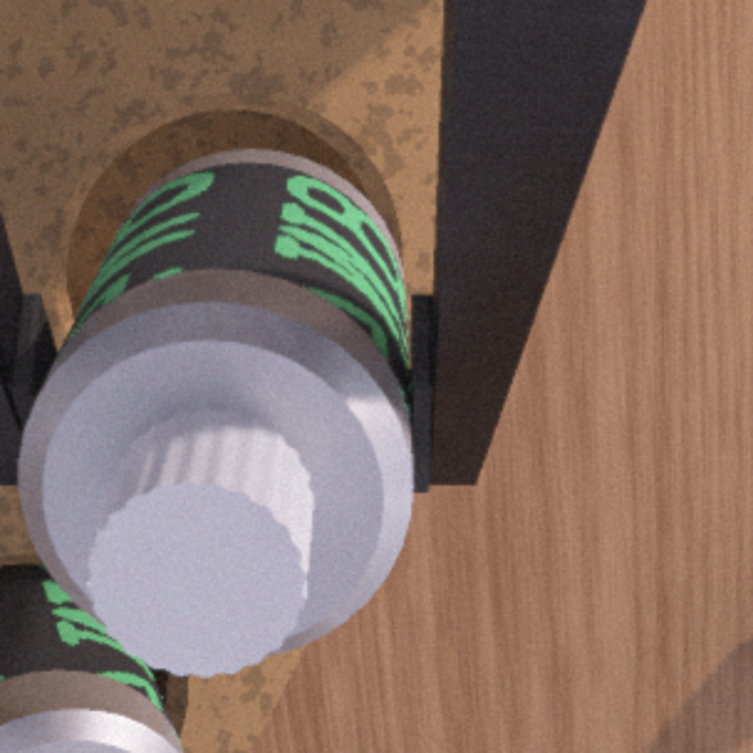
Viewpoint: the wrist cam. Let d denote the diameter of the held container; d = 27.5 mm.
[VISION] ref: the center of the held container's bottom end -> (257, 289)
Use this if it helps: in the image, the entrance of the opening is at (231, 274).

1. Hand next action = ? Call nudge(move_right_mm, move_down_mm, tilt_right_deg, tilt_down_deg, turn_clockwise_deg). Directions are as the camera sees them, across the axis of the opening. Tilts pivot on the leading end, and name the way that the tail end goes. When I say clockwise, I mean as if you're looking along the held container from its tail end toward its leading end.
nudge(0.1, 1.6, 18, 0, 0)
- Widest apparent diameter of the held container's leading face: 253 px
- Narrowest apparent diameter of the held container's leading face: 238 px
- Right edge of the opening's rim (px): (385, 260)
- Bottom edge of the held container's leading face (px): (260, 407)
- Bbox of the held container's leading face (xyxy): [131, 166, 382, 406]
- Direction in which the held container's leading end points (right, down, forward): [0.00, -0.39, 0.92]
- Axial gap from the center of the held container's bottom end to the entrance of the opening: 10.4 mm
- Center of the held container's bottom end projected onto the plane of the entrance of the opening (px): (230, 259)
